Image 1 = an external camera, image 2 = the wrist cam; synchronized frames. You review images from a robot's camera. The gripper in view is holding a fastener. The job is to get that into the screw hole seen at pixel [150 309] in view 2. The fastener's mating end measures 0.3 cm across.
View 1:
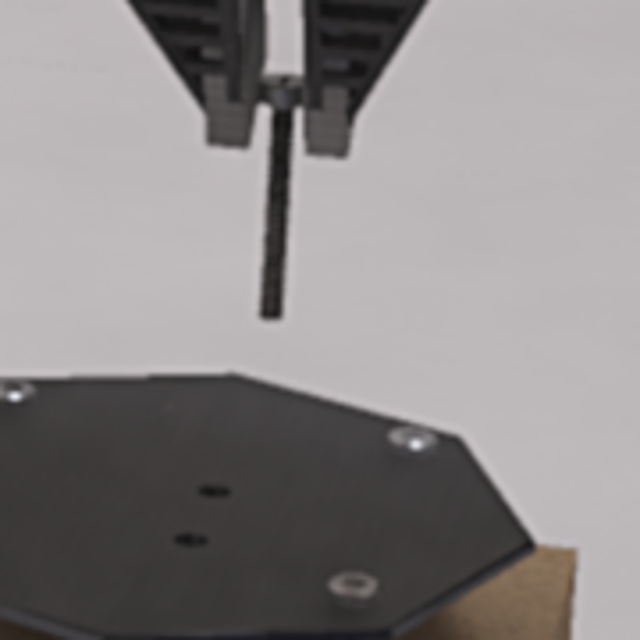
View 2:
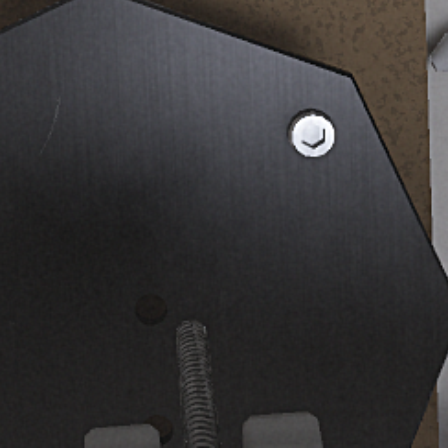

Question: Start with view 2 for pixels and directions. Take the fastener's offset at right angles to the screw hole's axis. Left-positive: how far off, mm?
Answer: -4 mm
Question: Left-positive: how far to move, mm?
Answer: 4 mm
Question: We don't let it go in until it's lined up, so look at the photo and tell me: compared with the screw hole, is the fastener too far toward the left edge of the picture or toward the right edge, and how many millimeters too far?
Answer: Toward the right edge, 4 mm
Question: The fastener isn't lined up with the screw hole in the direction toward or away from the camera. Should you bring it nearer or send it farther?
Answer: Farther
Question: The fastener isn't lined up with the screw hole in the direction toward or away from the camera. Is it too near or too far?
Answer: Too near
